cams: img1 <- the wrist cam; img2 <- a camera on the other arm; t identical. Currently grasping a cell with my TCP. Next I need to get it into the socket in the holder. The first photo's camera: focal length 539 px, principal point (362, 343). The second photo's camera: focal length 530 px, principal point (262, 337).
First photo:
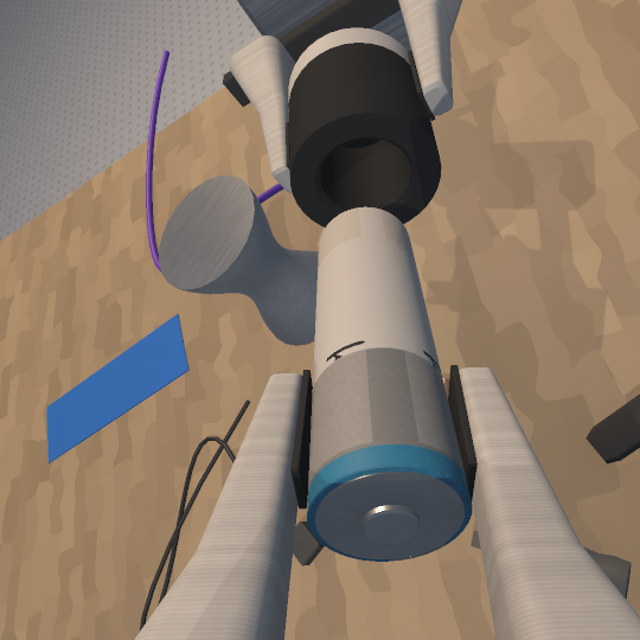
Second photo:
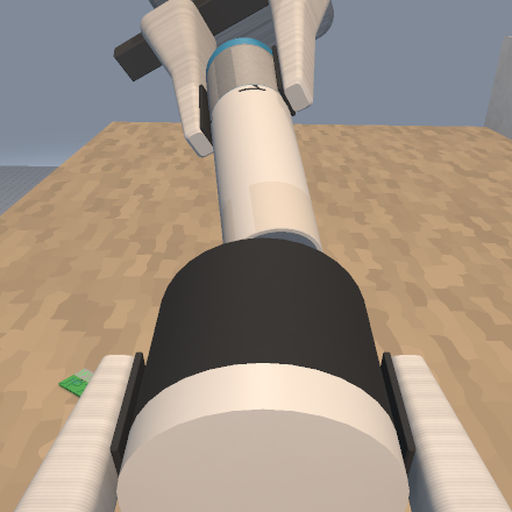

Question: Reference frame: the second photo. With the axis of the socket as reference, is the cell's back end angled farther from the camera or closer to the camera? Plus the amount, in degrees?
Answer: closer, 17 degrees
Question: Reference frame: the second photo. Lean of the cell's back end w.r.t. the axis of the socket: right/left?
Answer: left
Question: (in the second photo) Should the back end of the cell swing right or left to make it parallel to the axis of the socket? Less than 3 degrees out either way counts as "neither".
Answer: right
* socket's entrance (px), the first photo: (366, 180)
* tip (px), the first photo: (364, 249)
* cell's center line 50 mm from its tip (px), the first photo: (379, 406)
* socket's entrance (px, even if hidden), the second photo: (262, 328)
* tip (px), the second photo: (274, 263)
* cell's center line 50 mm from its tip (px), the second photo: (250, 118)
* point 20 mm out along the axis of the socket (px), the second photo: (262, 267)
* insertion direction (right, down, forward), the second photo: [0.00, 0.65, -0.76]
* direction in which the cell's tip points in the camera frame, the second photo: [0.12, 0.84, -0.53]
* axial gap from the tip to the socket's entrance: 21.6 mm
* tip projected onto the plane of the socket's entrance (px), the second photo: (276, 328)
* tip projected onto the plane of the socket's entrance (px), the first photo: (357, 185)
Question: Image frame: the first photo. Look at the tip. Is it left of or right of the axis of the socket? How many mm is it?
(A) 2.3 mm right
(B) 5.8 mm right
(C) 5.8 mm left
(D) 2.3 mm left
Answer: D
